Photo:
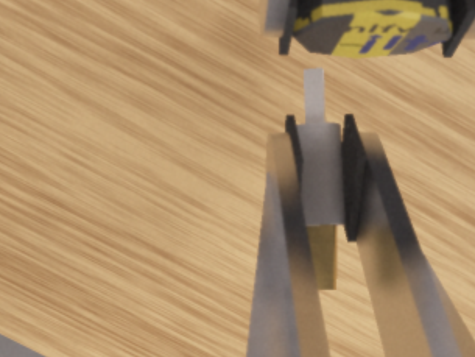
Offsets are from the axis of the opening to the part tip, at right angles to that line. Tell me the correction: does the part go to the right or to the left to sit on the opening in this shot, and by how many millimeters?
To the right, 7.7 millimeters
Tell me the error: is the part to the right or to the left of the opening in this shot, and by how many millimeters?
To the left, 7.7 millimeters
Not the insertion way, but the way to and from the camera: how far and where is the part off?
14.7 mm too far from the camera
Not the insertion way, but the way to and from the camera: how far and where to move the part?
14.7 mm closer to the camera
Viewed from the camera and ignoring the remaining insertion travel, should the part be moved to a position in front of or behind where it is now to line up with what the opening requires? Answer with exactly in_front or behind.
in_front
